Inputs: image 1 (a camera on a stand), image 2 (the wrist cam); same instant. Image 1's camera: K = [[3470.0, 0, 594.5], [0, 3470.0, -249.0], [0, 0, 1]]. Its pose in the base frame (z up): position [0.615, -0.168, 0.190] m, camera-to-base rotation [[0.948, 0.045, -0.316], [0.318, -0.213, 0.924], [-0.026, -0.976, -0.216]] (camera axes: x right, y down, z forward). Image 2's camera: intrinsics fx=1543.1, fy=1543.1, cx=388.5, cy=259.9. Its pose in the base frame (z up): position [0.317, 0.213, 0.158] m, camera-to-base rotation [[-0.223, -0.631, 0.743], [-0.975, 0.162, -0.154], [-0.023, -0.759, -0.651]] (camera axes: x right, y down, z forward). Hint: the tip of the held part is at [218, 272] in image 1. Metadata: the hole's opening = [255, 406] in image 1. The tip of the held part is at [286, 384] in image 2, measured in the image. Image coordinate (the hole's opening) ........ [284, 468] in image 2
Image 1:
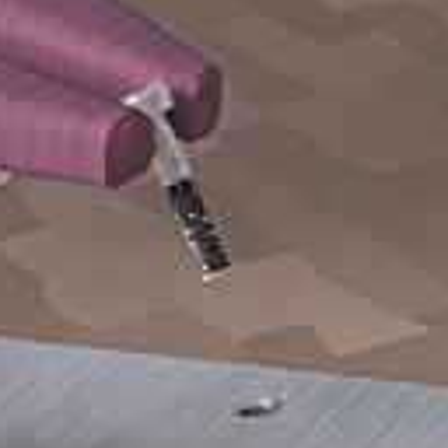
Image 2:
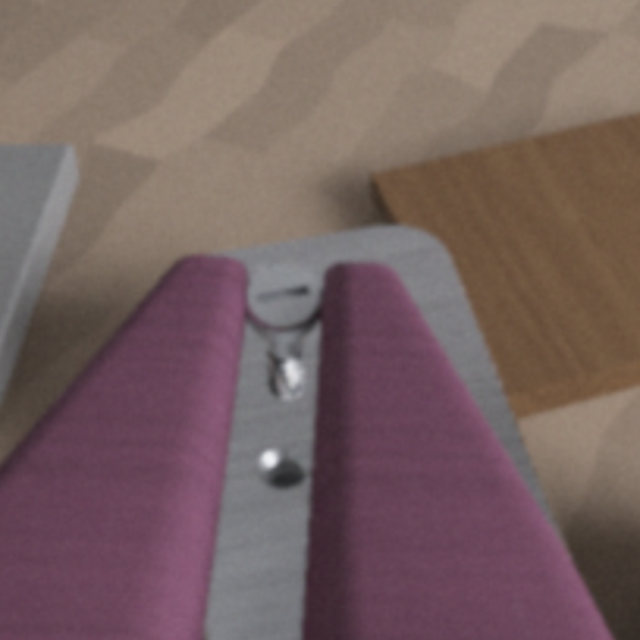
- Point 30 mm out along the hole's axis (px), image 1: [244, 178]
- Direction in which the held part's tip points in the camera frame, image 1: [0.40, 0.91, 0.05]
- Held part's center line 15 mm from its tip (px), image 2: [284, 332]
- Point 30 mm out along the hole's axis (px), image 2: [265, 281]
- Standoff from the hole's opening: 18 mm
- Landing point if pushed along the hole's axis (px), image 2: [296, 490]
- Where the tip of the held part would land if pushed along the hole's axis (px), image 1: [225, 406]

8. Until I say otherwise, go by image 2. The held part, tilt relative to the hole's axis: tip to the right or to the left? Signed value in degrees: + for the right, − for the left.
-1

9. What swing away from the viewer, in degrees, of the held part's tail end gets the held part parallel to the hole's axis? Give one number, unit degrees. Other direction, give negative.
24

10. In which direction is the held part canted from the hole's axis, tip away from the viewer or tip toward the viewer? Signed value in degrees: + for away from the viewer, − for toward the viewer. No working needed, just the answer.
24

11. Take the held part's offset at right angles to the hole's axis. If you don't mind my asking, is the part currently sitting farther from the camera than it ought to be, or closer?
closer

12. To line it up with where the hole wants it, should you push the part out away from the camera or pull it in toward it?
Push out

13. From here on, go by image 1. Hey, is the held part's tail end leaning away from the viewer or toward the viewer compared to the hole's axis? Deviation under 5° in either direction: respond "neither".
Away
